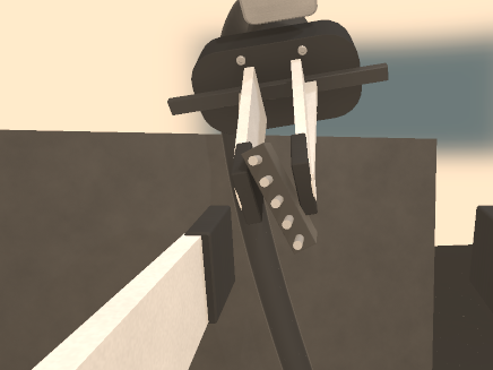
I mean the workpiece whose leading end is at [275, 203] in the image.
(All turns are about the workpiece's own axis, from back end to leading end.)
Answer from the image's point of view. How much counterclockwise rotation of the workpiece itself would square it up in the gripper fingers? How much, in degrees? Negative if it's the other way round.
-18
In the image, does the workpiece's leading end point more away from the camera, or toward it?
toward
